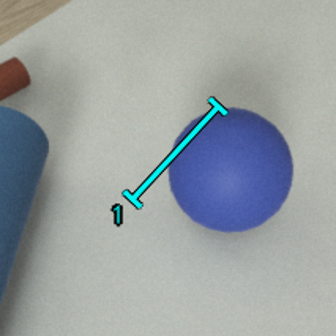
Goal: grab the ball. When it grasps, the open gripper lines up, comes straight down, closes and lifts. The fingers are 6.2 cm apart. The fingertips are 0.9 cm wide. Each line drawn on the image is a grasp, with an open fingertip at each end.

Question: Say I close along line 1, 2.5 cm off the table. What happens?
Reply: A finger catches its edge, and pushes it aside.
